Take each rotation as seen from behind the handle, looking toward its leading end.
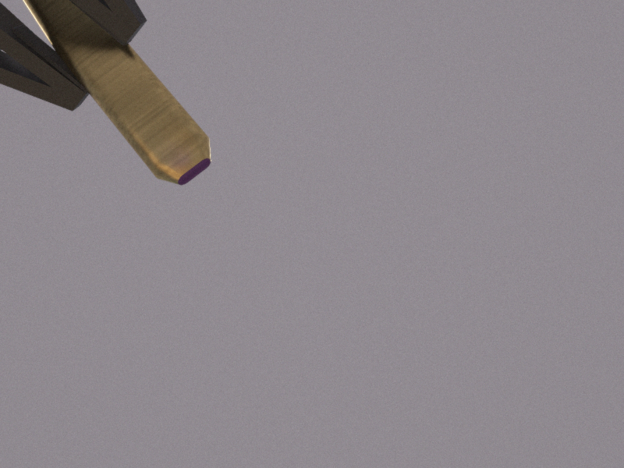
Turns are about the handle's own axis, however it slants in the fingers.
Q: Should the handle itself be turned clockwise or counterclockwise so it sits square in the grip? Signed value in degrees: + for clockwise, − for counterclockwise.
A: 26
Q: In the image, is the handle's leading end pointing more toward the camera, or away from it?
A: Toward
